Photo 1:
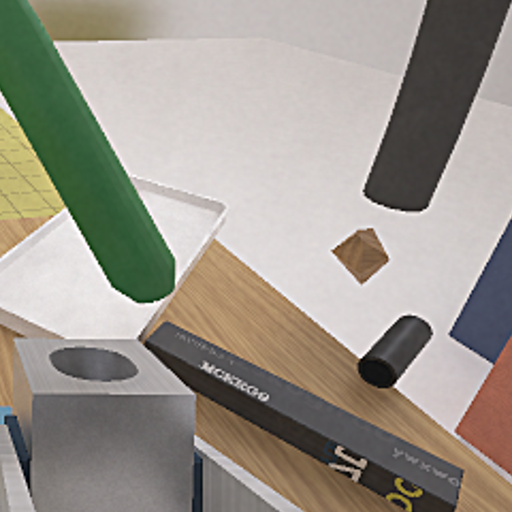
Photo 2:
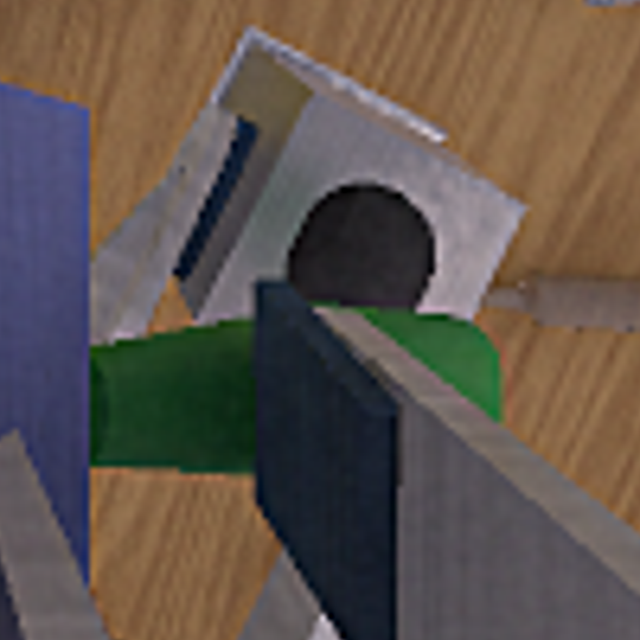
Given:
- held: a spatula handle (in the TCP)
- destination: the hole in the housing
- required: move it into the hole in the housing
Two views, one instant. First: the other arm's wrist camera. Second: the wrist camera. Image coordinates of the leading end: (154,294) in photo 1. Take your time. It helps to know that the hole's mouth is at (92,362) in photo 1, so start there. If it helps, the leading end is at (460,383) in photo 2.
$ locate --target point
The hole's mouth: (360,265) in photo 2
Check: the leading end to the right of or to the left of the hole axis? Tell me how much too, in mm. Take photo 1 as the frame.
9.7 mm right

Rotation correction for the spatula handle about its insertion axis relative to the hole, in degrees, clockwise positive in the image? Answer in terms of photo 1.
+29

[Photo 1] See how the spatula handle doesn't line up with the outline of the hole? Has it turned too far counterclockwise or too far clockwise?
counterclockwise

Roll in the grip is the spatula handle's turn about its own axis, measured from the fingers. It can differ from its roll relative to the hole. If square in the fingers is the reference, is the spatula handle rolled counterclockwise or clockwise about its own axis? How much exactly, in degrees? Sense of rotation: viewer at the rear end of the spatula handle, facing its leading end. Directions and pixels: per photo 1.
4° clockwise

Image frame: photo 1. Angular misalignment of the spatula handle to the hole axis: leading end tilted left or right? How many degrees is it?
29° right

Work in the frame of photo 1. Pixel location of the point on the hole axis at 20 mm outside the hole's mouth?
(94,246)

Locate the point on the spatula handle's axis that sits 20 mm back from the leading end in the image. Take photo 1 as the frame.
(94,188)

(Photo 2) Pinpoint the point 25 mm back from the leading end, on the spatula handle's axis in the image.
(398,386)

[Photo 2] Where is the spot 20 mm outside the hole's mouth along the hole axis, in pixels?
(410,323)

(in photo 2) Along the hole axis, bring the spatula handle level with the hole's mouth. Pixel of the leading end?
(425,341)

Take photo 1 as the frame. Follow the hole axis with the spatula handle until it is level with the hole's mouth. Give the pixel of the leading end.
(152,370)
